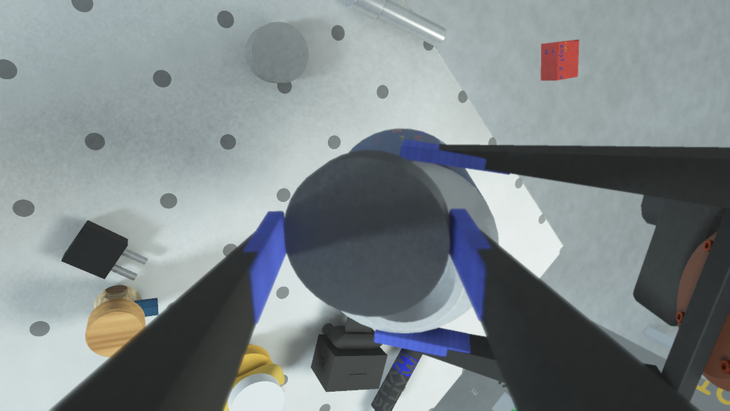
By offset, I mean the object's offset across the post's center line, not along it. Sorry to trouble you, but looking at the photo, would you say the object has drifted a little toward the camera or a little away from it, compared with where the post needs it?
toward
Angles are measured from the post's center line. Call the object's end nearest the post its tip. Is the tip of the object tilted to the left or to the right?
The tip is tilted to the right.
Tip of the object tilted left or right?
Right
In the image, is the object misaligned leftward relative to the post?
Yes
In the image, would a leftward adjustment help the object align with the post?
No
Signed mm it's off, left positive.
12 mm
